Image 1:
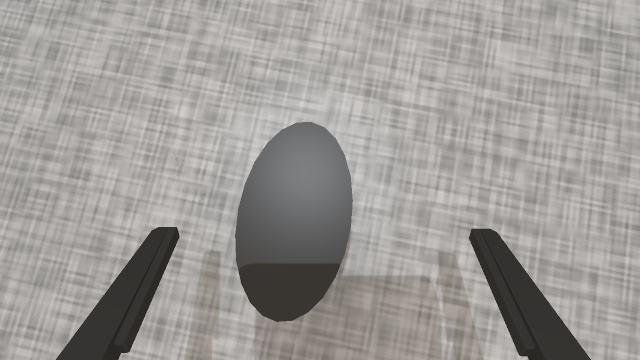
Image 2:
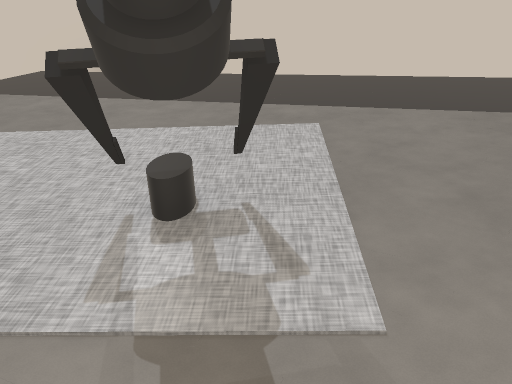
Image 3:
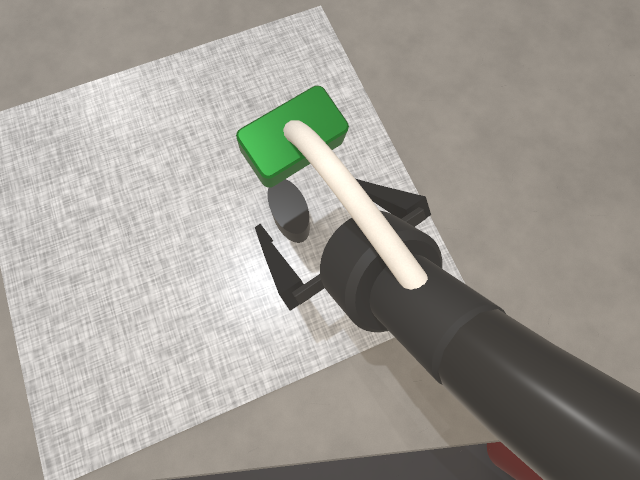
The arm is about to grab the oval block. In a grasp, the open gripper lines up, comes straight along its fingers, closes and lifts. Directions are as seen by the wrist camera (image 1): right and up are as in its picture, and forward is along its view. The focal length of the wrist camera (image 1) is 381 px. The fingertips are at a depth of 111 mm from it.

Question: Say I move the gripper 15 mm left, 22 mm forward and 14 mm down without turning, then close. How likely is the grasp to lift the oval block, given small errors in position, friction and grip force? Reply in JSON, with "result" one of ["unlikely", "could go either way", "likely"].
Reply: {"result": "likely"}
